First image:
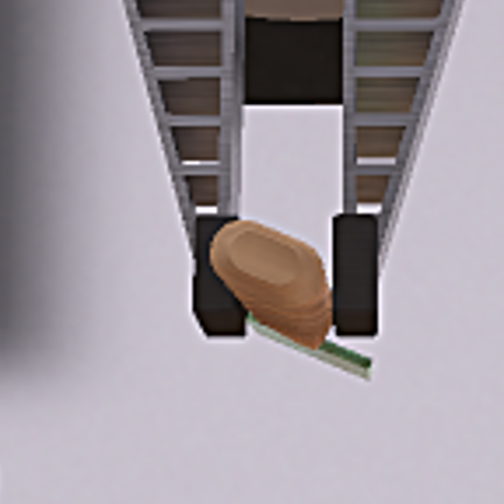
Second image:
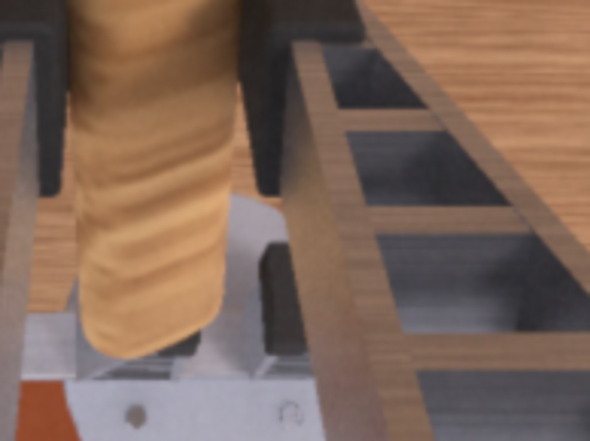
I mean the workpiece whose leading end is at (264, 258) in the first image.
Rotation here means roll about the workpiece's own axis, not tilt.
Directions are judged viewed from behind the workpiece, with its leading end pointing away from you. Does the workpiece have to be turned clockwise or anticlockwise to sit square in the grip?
Clockwise
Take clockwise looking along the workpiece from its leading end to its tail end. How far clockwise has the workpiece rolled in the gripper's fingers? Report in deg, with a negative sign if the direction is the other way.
+23
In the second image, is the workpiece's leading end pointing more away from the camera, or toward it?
Away
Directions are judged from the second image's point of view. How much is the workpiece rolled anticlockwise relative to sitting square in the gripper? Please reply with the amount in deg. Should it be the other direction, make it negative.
+23
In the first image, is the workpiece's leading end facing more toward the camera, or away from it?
Toward
